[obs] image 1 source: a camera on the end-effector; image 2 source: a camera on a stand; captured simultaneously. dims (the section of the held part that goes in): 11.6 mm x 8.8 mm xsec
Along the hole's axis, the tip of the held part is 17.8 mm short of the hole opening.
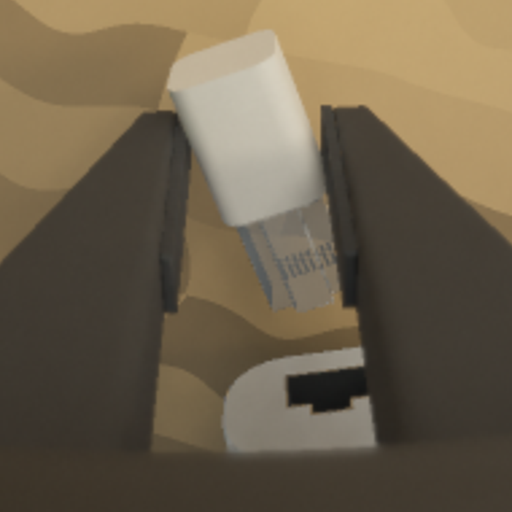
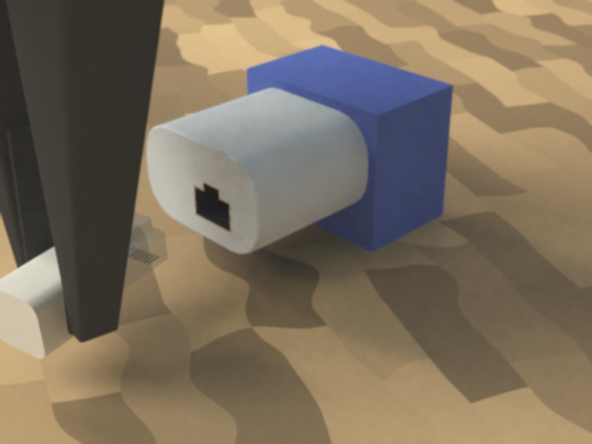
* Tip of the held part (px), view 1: (314,286)
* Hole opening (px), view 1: (329,386)
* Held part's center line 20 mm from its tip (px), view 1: (262,162)
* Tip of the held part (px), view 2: (146,237)
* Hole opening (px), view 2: (212,209)
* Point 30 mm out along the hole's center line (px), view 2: (96,258)
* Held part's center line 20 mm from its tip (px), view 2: (75,283)
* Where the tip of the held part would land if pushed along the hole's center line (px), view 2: (212,209)
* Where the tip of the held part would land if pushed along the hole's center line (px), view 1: (329,386)
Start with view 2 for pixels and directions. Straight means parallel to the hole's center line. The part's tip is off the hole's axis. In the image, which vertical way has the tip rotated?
Up
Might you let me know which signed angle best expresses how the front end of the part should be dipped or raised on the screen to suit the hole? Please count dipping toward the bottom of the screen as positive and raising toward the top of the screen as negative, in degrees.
+8°
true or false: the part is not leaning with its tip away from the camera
false
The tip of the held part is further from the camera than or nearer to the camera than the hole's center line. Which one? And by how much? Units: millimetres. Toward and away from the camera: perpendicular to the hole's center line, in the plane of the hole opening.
0.0 mm
